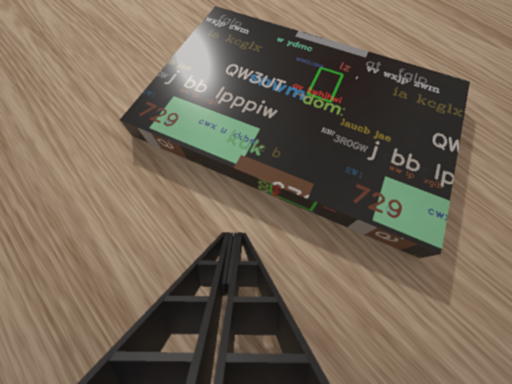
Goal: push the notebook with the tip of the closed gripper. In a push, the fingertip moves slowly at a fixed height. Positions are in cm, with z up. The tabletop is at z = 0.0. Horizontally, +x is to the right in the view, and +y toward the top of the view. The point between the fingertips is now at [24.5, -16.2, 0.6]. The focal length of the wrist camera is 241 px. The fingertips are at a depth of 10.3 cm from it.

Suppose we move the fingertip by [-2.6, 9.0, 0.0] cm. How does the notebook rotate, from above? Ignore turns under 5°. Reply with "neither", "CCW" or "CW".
CW
